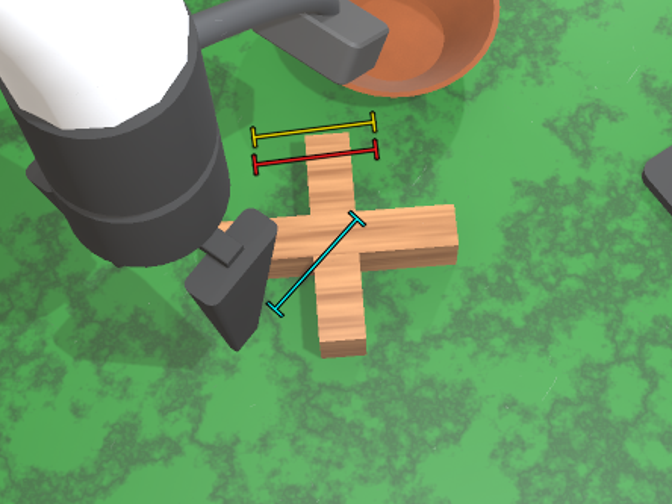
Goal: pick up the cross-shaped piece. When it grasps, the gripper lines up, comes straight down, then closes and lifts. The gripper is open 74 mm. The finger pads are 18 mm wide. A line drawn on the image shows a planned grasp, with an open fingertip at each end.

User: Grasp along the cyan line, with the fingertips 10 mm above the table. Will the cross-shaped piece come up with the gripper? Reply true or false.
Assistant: false
